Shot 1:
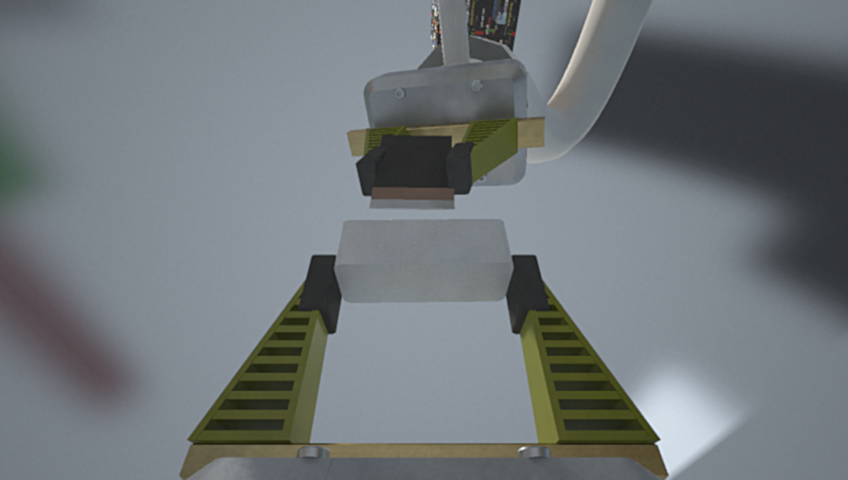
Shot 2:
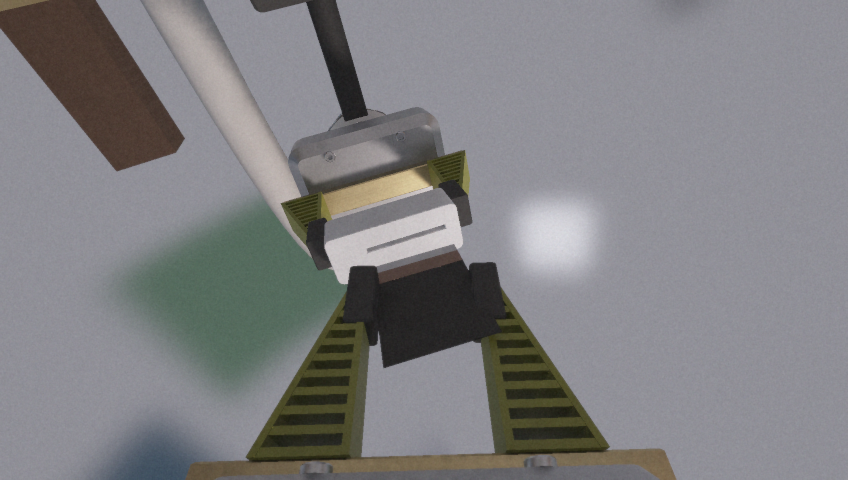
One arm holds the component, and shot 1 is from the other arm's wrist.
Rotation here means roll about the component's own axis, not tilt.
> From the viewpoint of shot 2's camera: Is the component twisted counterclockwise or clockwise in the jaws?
counterclockwise

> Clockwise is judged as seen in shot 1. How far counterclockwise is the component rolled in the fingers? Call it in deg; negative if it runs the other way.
-11

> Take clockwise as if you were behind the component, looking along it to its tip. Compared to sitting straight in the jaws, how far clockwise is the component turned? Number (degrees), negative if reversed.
-11
